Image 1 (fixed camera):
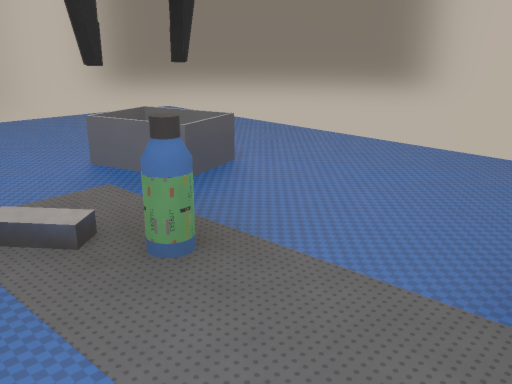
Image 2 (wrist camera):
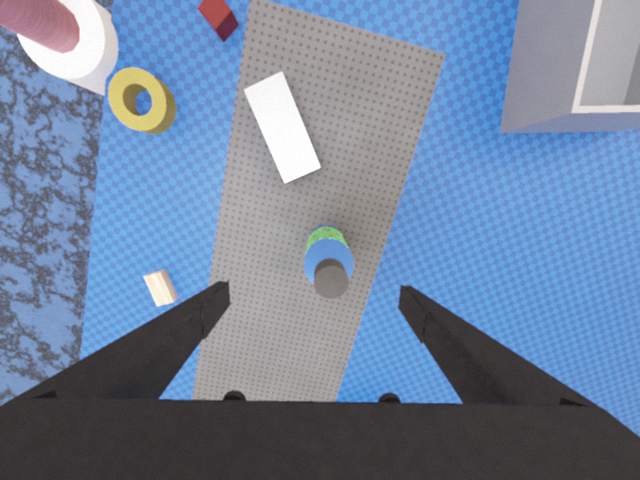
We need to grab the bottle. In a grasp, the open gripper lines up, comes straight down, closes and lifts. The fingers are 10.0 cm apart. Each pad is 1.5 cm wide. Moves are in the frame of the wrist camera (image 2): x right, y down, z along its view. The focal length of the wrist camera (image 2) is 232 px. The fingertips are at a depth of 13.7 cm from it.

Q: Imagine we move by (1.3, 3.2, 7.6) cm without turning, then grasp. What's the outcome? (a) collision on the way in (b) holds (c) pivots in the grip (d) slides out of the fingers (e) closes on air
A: e

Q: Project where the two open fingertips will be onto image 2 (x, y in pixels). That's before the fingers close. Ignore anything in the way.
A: (275, 308) and (384, 310)

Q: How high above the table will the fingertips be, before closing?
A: 11.2 cm
